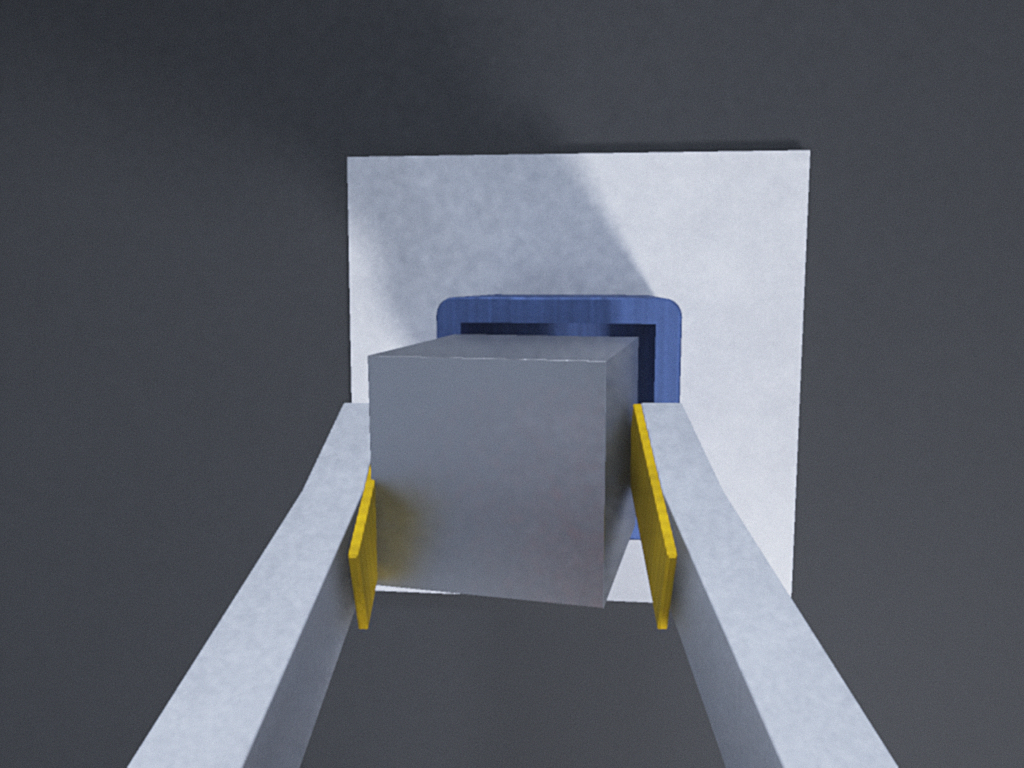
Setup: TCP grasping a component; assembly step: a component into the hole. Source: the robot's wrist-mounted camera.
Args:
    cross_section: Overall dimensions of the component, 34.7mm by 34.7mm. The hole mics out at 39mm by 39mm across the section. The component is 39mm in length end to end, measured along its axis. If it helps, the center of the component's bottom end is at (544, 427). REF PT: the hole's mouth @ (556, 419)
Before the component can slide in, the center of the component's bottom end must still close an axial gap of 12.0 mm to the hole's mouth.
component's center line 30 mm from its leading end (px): (501, 464)
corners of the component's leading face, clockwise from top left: (455, 334), (638, 337), (635, 524), (457, 510)
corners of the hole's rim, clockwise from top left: (460, 322), (656, 323), (651, 516), (461, 510)
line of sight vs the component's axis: 17°
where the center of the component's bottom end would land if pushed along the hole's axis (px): (548, 417)
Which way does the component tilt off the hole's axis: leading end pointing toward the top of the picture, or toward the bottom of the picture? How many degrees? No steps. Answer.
up, 1°
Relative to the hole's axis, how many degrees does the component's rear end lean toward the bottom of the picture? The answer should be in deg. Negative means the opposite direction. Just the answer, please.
1
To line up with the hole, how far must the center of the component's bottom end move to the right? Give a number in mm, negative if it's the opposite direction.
2
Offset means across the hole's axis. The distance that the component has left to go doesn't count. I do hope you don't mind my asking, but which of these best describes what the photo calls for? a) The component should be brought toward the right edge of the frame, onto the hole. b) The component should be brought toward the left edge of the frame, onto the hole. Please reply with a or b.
a
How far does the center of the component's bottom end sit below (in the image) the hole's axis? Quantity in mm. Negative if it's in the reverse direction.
0
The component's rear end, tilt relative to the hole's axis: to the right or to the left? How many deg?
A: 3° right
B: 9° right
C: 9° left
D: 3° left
C
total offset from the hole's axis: 2 mm
